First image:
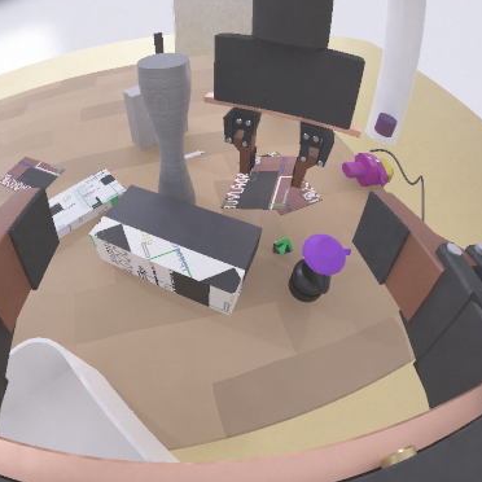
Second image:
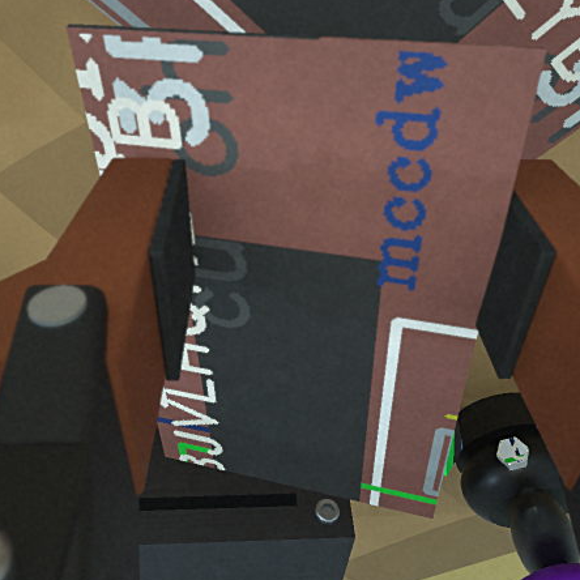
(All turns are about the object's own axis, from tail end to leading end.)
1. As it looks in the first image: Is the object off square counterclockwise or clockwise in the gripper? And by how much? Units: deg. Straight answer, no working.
16° counterclockwise
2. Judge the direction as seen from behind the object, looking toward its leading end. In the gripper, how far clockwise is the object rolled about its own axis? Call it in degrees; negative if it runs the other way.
16
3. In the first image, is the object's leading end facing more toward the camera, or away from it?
Toward
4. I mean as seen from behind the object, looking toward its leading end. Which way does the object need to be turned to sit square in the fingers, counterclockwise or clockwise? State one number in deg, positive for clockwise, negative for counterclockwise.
-16
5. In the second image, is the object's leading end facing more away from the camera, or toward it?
Away
